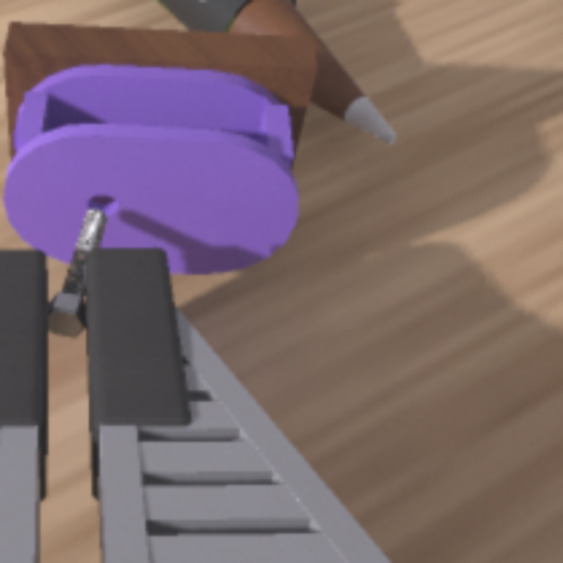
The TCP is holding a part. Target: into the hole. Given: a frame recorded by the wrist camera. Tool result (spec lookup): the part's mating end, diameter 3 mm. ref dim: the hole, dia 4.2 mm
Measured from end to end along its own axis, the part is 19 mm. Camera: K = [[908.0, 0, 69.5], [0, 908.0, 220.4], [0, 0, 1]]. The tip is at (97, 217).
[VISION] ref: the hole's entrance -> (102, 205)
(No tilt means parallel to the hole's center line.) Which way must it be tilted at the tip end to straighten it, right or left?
left
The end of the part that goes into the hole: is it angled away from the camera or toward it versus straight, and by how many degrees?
Away from the camera, 7°
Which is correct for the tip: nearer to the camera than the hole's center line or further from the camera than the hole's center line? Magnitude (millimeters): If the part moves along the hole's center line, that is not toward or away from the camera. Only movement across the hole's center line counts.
1 mm nearer
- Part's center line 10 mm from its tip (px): (81, 268)
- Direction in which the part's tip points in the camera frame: [0.22, -0.64, 0.74]
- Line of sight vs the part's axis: 42°
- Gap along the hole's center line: 3 mm
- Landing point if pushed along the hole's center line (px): (98, 202)
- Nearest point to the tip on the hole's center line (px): (101, 220)
